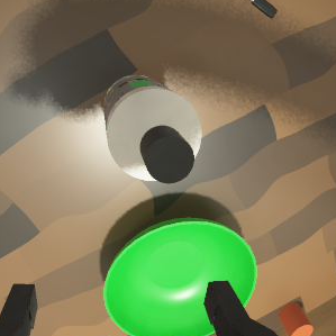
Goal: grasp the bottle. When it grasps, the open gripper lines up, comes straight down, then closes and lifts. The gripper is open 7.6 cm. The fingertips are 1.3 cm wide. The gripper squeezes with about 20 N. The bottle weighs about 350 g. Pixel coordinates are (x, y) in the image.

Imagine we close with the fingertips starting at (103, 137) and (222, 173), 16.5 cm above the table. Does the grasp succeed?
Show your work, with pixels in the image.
Way in: clear.
The fingers overlap it by 1.1 cm from their tips.
Width at the pads: 2.7 cm
Once gripped, the pads press on it head-on.
Weight: about 350 g
Center of mass: (145, 121), 0.1 cm horizontally from the middle of where it's gripped
The pads can hold that.
Answer: Yes.
